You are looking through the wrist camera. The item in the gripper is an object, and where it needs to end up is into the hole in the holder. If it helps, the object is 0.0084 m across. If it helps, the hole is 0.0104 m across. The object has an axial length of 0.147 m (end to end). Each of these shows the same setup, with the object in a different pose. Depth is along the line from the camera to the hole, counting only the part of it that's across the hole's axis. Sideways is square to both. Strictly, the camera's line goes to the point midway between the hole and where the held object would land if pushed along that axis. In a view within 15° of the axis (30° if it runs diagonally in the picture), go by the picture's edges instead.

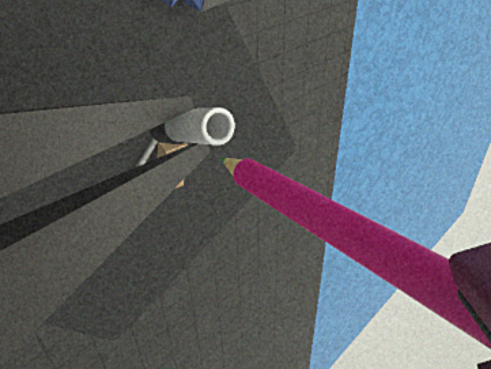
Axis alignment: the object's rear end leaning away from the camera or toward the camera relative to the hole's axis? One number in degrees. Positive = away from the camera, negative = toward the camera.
-4
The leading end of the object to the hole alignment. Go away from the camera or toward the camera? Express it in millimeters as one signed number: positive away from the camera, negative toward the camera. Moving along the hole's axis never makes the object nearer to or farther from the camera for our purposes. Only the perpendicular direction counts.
7.4
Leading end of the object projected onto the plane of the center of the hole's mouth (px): (197, 155)

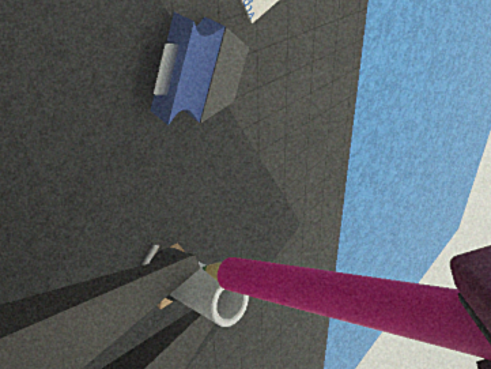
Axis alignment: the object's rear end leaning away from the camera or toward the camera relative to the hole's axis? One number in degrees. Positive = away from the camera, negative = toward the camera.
-6
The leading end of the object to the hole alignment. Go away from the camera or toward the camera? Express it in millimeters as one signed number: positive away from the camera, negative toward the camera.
17.1
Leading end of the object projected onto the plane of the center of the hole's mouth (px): (200, 266)

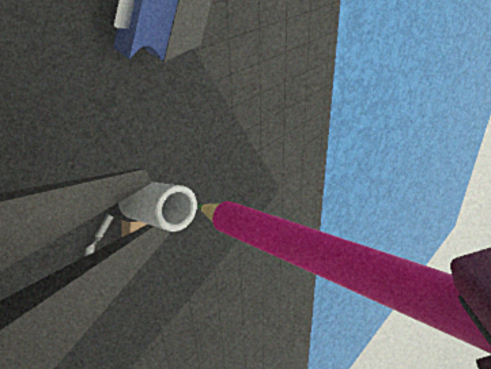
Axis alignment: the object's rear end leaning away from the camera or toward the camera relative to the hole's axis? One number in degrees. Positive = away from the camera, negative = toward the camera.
-1
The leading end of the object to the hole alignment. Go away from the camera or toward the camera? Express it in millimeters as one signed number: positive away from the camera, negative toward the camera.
-2.6
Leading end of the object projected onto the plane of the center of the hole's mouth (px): (186, 203)

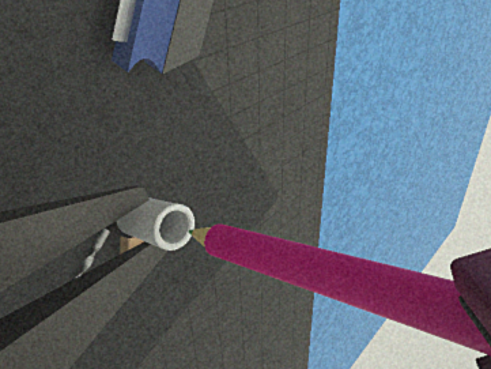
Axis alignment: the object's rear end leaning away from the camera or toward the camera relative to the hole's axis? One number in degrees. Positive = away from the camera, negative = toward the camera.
0
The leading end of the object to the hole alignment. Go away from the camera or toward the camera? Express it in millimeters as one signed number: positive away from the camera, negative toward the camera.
0.0
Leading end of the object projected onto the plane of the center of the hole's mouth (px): (175, 227)

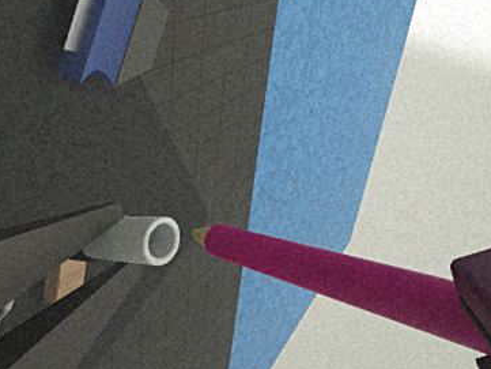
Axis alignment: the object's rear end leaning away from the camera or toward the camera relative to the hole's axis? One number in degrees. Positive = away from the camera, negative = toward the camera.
-13
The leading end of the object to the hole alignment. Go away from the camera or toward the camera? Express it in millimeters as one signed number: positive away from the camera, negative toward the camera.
-1.4
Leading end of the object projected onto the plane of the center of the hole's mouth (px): (168, 230)

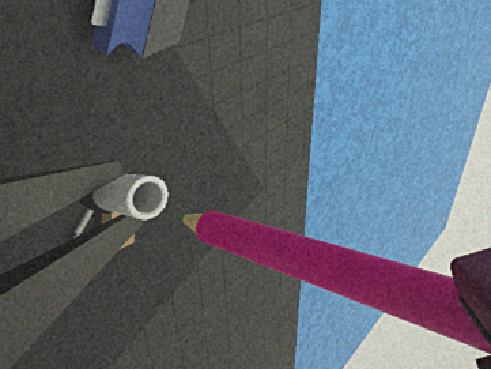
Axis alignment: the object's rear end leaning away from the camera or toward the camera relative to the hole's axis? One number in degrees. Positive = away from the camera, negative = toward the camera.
2
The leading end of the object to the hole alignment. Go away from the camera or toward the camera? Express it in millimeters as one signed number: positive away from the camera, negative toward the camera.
-3.1
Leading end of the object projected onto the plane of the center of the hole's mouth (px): (153, 210)

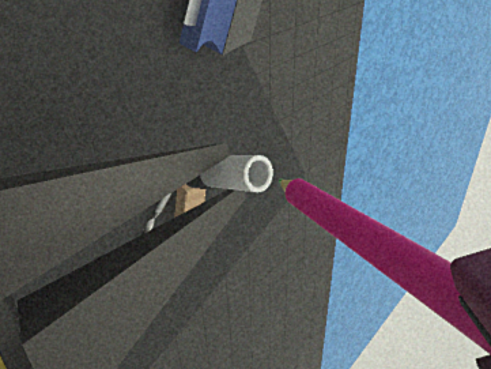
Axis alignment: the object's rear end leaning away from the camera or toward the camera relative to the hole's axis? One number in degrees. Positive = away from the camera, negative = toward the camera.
-19
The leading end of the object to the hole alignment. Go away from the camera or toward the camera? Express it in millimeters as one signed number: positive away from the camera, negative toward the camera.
3.4
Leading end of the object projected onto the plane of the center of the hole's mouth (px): (251, 178)

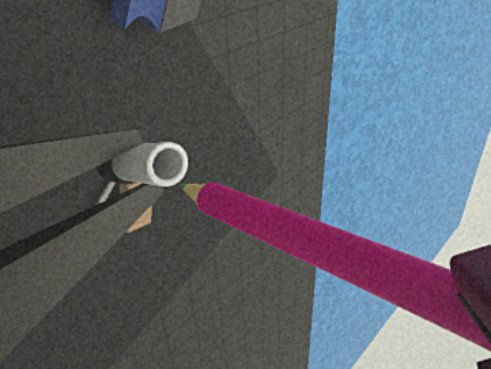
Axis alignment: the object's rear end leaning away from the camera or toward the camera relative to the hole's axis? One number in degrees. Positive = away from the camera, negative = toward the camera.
4
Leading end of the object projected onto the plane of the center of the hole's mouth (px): (167, 183)
